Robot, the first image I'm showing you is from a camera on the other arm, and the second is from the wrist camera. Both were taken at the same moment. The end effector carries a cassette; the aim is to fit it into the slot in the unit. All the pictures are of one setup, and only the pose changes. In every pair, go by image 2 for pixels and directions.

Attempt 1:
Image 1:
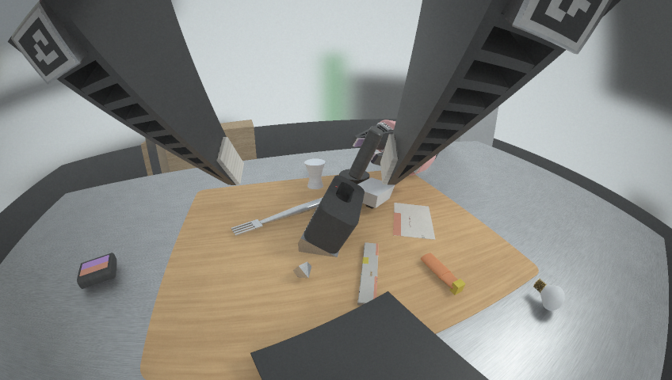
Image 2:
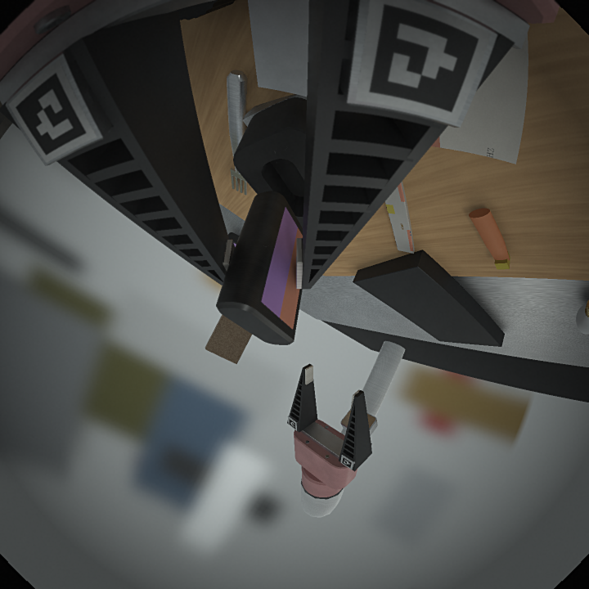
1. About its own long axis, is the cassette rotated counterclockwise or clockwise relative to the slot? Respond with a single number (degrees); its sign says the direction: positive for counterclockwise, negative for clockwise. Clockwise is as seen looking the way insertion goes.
-3
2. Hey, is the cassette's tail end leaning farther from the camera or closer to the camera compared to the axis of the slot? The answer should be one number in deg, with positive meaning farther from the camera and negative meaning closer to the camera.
-1
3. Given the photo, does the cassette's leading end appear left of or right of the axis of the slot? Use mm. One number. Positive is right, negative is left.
-2
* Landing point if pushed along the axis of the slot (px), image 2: [288, 187]
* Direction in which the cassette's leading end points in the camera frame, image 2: [0.16, -0.88, 0.44]
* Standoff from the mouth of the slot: 26 mm

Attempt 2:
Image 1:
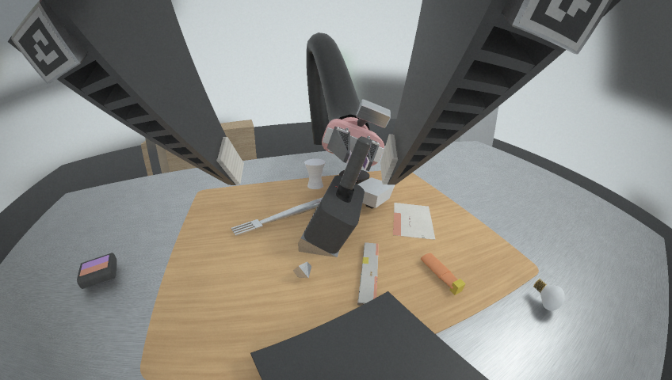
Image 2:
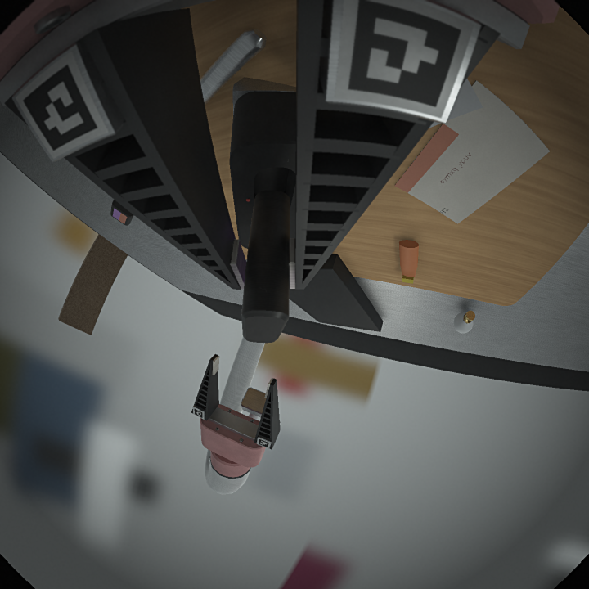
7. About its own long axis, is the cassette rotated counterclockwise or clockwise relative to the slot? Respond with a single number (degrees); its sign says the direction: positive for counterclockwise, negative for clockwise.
-3
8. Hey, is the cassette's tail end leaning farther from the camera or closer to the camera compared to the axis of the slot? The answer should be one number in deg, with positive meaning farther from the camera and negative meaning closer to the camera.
-8
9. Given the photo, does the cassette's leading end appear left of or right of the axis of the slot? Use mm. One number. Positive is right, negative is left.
-3
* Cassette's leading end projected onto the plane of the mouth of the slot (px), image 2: [267, 201]
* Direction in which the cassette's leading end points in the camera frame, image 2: [0.00, -0.92, 0.40]
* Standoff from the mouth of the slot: 11 mm

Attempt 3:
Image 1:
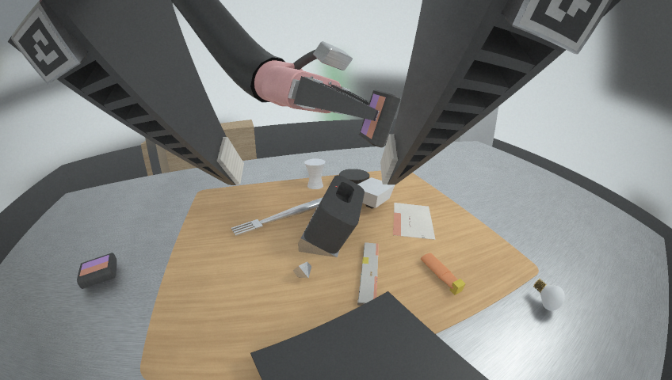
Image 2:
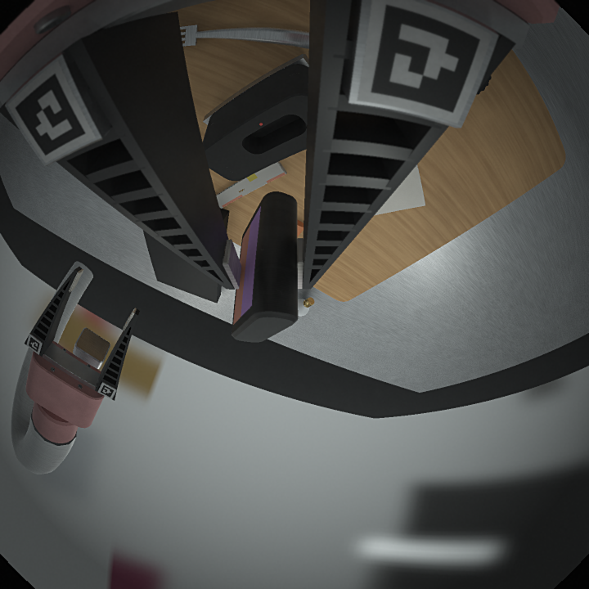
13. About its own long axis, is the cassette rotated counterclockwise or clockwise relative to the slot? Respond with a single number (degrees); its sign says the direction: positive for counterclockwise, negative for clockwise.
+31
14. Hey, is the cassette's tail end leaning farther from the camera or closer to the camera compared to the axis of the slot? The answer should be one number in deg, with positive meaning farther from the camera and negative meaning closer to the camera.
-11
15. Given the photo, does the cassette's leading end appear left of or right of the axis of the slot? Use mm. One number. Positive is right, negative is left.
-2
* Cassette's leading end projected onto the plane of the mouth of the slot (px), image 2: [270, 130]
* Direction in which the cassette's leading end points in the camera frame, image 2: [0.00, -0.92, 0.40]
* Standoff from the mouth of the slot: 67 mm

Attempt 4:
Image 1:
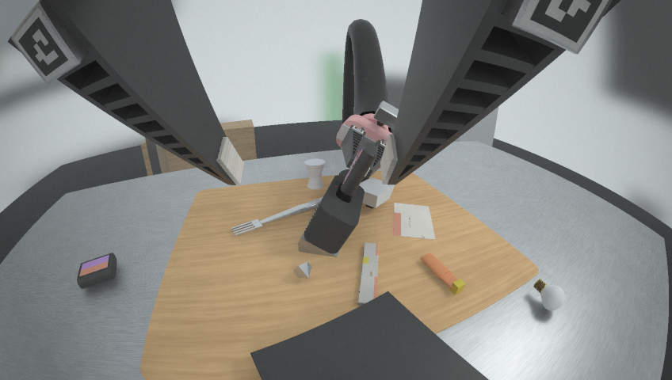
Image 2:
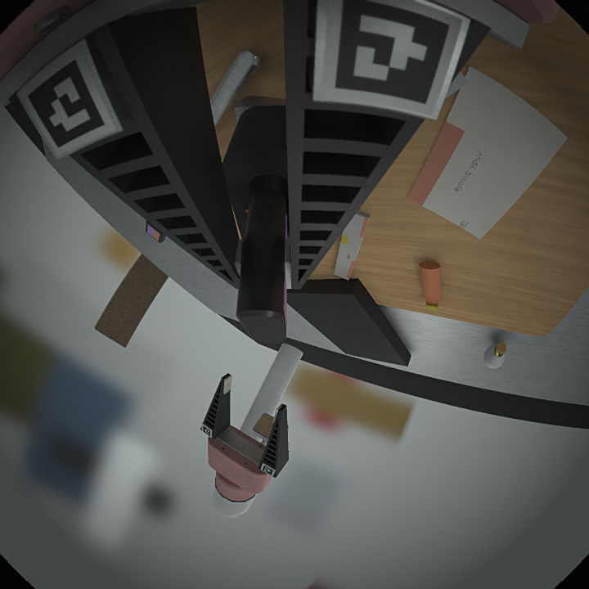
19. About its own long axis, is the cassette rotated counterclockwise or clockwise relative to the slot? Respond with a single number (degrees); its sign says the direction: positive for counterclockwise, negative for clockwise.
0
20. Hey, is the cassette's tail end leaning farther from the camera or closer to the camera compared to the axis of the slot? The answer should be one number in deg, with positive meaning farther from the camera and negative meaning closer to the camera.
0
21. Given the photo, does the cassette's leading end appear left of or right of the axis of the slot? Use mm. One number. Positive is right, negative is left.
0
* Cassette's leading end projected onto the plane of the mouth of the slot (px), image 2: [271, 209]
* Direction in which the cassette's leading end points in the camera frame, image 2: [0.00, -0.92, 0.40]
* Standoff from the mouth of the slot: 7 mm

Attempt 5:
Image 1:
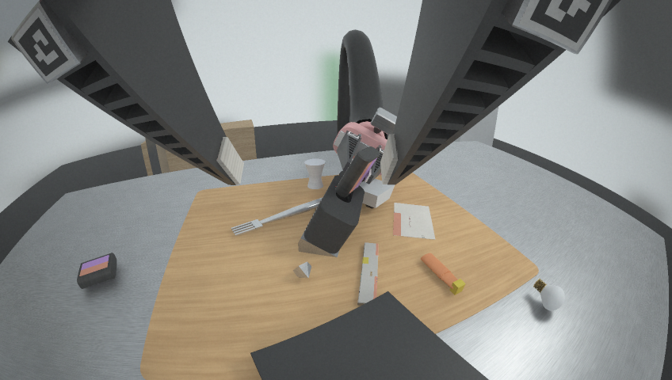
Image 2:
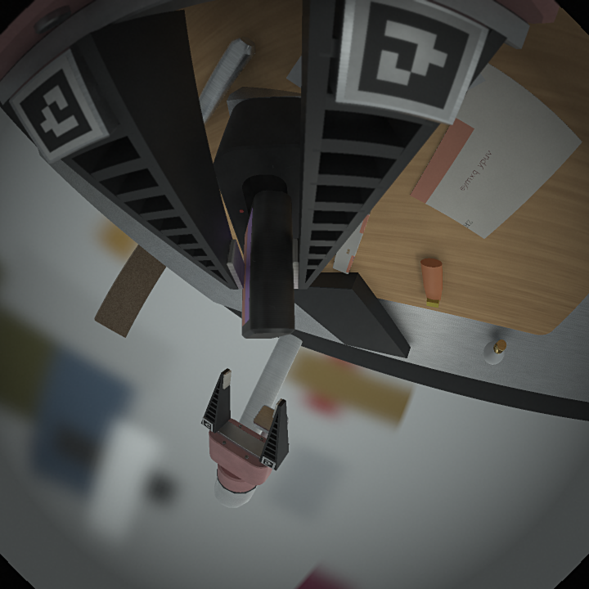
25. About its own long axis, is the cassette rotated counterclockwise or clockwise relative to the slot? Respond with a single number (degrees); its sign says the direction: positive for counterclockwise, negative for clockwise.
-17
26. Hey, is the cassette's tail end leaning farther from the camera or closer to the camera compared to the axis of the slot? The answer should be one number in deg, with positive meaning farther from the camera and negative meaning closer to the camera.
+7
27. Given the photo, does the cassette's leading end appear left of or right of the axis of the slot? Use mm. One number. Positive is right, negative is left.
-1
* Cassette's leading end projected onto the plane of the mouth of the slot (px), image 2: [266, 209]
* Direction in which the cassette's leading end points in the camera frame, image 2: [-0.03, -0.97, 0.23]
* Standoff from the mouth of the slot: 3 mm

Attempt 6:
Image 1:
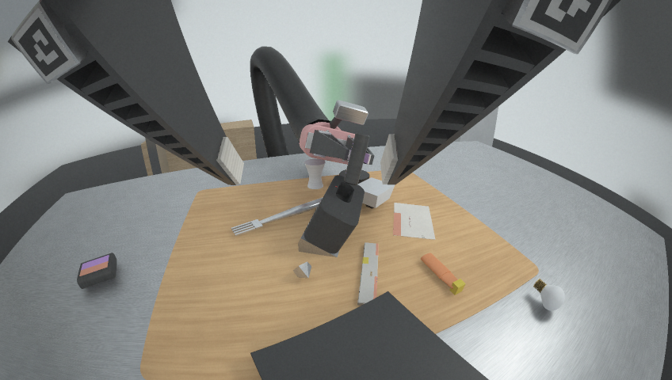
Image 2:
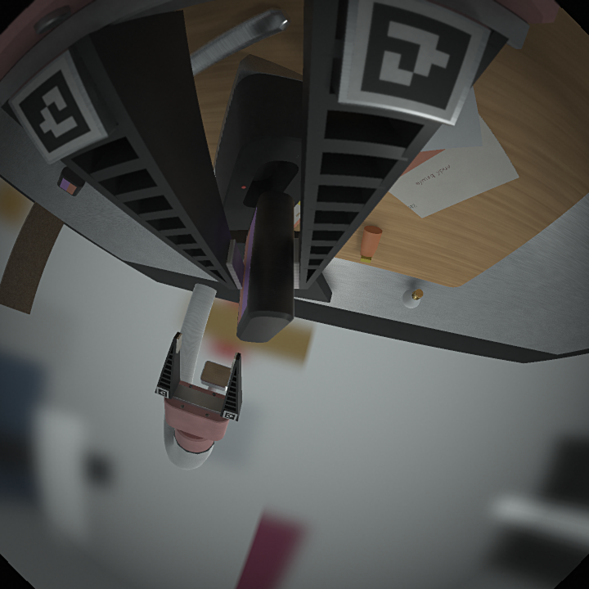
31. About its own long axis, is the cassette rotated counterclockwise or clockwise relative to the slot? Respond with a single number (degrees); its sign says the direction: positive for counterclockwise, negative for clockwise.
+2
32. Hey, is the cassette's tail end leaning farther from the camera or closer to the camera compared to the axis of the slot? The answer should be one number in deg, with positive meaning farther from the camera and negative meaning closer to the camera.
-19
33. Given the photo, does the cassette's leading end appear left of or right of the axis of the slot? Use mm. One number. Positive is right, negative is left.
-2
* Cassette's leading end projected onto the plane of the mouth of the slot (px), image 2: [264, 190]
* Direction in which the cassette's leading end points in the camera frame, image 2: [0.00, -0.92, 0.40]
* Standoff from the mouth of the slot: 17 mm
